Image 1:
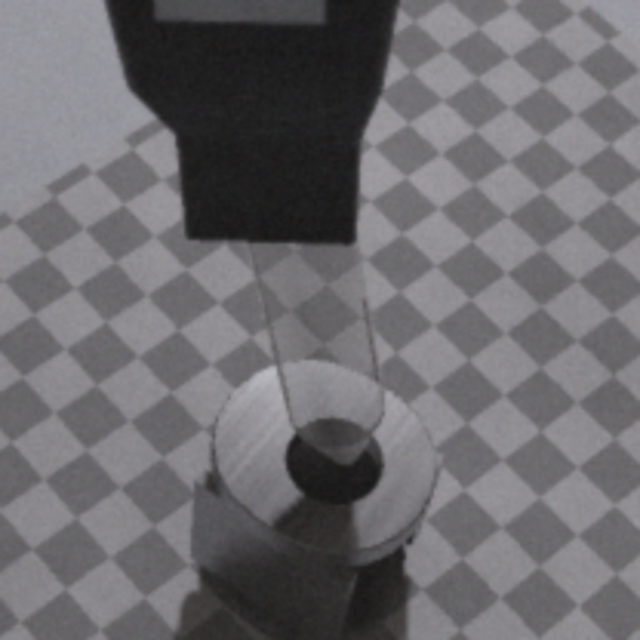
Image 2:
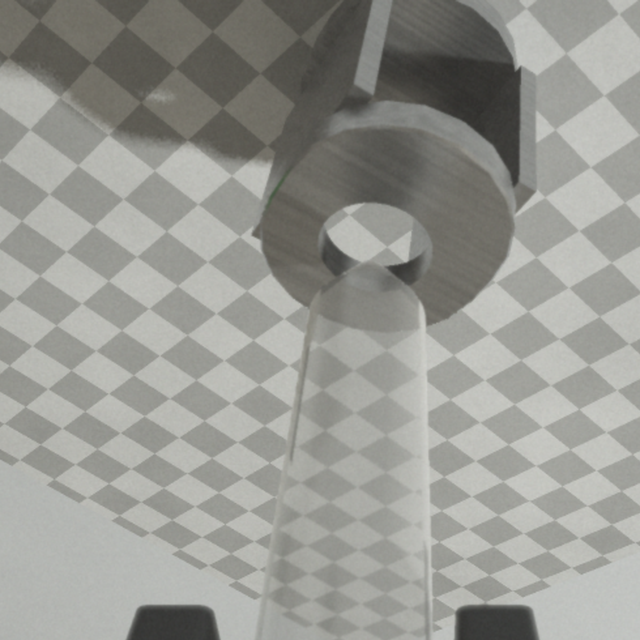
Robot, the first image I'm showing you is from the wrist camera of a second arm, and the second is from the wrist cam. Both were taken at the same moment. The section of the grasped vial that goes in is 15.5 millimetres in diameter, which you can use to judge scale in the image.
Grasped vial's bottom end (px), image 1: (346, 455)
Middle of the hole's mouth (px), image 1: (334, 460)
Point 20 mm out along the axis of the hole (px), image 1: (347, 401)
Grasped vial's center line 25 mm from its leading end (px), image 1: (328, 366)
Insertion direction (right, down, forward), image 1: [-0.05, 0.45, 0.89]
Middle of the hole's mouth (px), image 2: (375, 249)
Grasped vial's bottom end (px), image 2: (370, 271)
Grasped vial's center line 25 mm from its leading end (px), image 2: (363, 370)
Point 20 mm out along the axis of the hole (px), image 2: (358, 349)
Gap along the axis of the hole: 3 mm
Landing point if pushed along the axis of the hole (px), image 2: (372, 258)
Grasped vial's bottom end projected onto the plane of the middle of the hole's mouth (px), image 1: (344, 463)

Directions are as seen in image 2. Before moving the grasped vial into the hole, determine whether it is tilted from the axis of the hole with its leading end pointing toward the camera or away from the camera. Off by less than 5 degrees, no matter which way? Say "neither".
Away

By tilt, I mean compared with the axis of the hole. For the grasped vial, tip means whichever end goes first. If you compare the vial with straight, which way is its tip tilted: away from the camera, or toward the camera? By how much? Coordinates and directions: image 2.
Away from the camera, 14 degrees

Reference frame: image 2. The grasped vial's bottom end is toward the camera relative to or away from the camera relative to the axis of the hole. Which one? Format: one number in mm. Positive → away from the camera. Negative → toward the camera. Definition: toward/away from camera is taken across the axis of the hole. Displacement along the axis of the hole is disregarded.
2

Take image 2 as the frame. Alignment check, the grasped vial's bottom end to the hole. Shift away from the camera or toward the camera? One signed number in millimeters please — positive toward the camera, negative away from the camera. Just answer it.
2

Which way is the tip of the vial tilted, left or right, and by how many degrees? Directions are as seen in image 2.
Left, 3 degrees

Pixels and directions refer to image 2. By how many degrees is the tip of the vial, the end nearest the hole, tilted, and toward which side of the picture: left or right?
3° to the left
